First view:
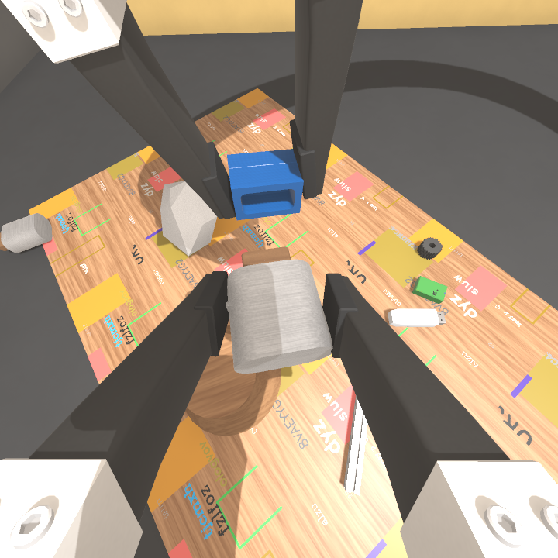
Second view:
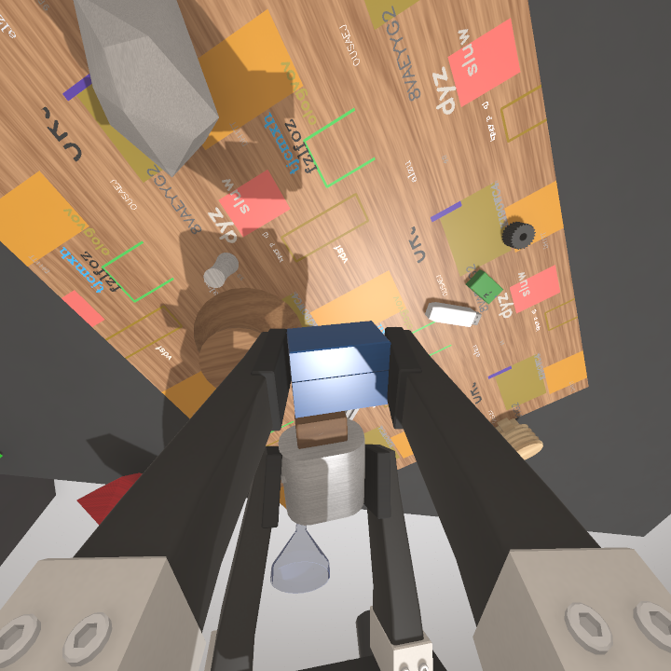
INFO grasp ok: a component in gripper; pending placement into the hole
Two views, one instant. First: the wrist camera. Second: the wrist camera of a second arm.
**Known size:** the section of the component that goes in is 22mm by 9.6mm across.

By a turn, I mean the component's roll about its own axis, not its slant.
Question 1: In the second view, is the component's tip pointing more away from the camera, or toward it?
toward
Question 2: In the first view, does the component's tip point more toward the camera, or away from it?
away
